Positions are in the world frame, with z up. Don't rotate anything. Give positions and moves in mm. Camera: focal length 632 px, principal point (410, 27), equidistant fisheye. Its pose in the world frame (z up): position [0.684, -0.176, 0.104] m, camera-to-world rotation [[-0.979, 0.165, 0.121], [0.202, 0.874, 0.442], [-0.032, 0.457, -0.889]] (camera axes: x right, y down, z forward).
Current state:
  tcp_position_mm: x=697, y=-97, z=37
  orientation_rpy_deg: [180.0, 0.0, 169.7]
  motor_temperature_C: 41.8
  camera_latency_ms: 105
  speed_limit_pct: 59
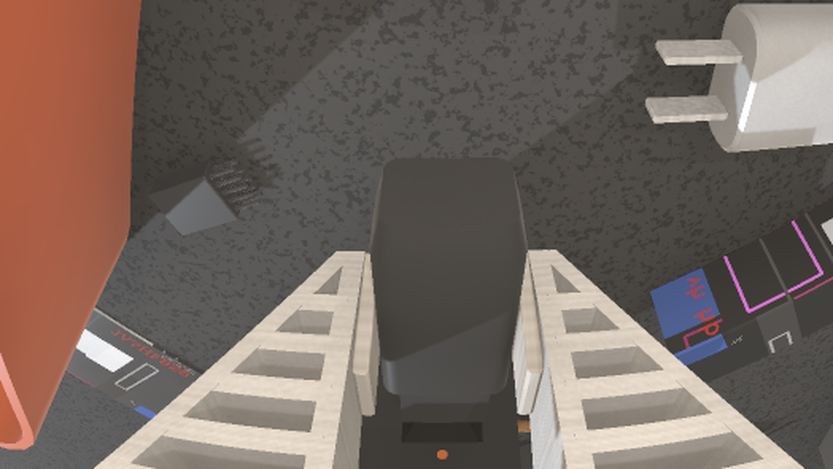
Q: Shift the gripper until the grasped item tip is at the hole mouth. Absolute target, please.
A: x=699, y=-88, z=37
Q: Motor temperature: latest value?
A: 41.8 C
